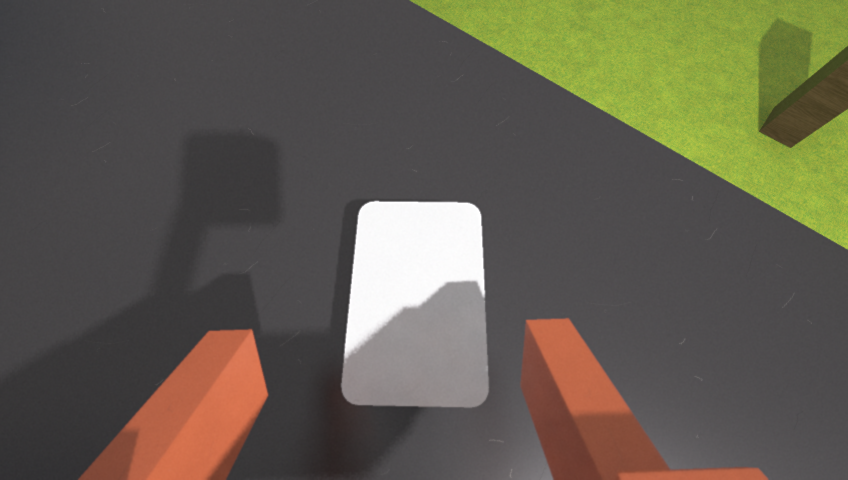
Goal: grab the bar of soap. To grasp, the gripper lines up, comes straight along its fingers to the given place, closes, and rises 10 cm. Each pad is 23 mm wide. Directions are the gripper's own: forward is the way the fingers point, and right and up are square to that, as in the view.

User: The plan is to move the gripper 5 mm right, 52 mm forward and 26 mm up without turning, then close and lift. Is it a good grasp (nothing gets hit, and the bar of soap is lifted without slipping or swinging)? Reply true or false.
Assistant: false
